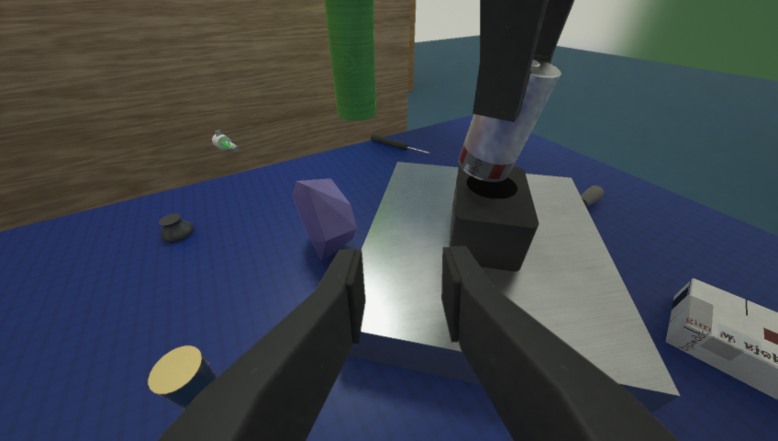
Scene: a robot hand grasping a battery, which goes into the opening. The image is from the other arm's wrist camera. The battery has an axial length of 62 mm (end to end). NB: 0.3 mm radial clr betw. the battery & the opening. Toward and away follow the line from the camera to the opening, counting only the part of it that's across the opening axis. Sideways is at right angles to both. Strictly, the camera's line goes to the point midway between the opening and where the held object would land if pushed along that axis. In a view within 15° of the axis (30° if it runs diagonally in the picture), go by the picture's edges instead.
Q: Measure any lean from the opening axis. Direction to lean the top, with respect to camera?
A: Away from the camera.
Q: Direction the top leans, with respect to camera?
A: Toward the camera.
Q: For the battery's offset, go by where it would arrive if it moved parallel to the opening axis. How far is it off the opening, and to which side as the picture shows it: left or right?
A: 7.8 mm to the left
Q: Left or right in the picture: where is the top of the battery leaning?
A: Right
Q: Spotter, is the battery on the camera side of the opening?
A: Yes
